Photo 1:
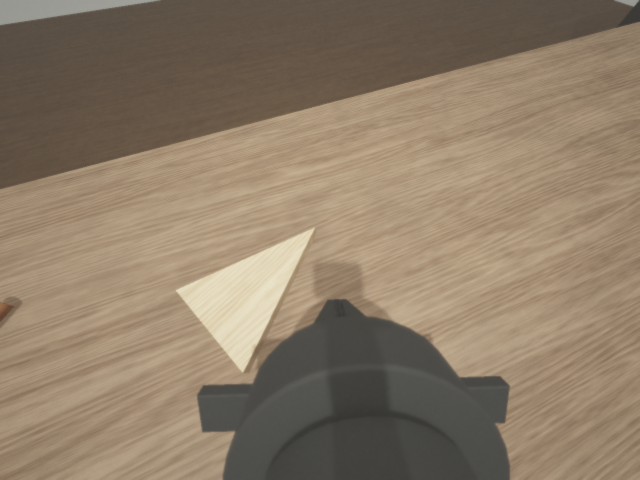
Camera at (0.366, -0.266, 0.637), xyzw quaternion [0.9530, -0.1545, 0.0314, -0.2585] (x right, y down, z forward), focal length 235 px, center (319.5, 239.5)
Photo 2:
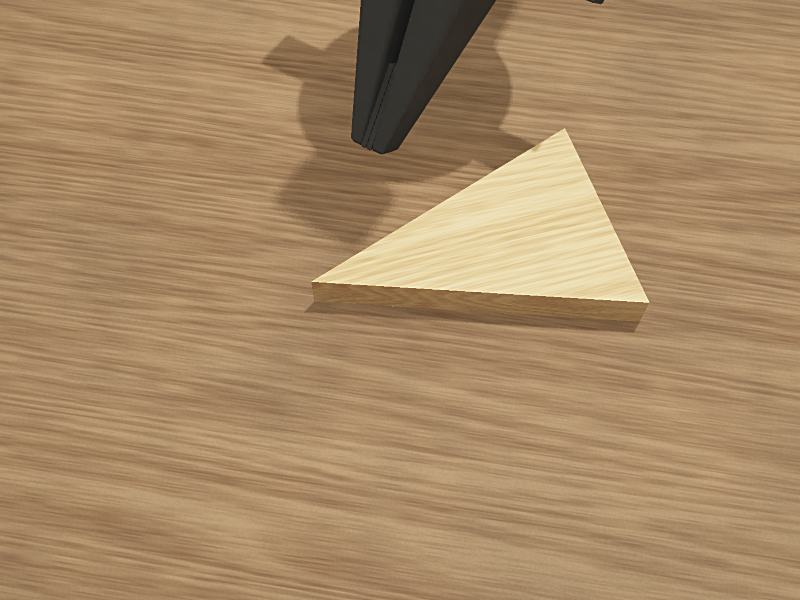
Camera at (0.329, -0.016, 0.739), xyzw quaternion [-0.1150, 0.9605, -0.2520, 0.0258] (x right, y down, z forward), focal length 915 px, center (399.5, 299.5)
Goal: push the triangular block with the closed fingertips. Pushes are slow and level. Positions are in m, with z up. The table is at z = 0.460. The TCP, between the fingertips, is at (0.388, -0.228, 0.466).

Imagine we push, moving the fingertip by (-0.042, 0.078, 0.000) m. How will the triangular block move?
It slides, and turns counterclockwise by about 50° (seen from above).
